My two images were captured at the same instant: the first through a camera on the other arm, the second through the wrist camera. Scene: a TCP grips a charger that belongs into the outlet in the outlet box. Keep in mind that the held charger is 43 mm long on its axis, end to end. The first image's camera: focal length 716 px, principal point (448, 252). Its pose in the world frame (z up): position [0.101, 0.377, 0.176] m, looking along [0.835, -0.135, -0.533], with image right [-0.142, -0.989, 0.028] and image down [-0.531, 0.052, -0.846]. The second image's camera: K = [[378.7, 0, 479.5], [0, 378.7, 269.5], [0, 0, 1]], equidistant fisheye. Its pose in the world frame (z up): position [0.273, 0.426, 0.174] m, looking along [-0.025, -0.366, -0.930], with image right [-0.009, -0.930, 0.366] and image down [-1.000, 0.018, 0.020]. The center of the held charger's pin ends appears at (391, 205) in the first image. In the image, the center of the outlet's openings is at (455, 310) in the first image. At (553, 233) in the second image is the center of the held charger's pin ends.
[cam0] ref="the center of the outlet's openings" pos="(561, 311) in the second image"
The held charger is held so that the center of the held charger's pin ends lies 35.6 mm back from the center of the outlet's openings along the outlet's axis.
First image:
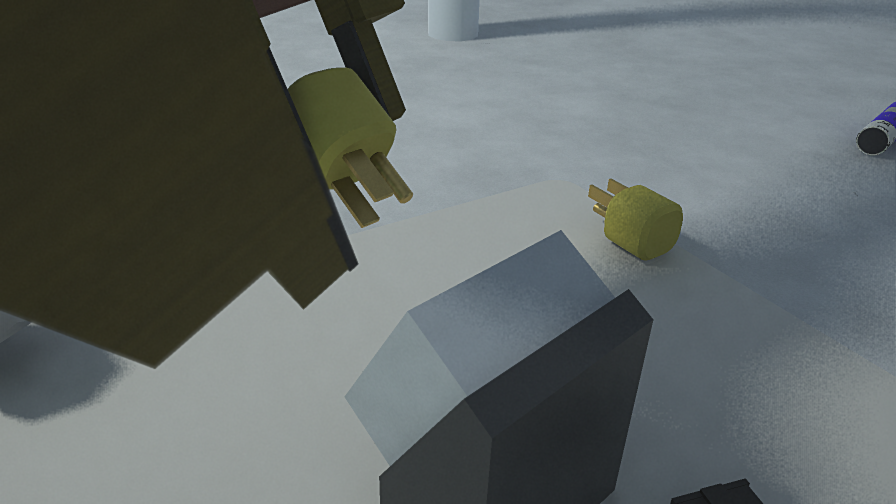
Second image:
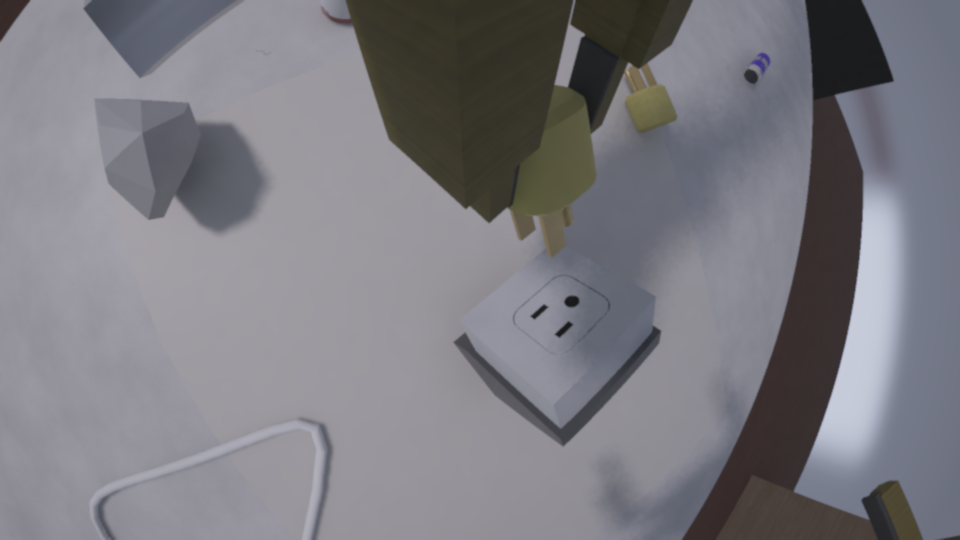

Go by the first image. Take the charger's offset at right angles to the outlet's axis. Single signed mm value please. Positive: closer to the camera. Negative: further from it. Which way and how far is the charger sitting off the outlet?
-1.9
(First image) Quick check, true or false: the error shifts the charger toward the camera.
False
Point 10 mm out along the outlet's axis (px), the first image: (434, 280)
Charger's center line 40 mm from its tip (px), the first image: (317, 104)
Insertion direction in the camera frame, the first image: [0.58, 0.78, -0.24]
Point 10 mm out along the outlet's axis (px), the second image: (557, 294)
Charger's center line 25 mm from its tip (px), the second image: (537, 162)
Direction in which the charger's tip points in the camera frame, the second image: [0.29, 0.68, 0.67]
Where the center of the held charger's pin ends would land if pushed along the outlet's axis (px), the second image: (567, 305)
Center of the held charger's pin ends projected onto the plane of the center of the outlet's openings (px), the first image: (464, 304)
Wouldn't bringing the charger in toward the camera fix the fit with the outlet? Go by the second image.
Yes
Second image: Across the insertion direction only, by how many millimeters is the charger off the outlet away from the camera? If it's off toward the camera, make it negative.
+2.0 mm
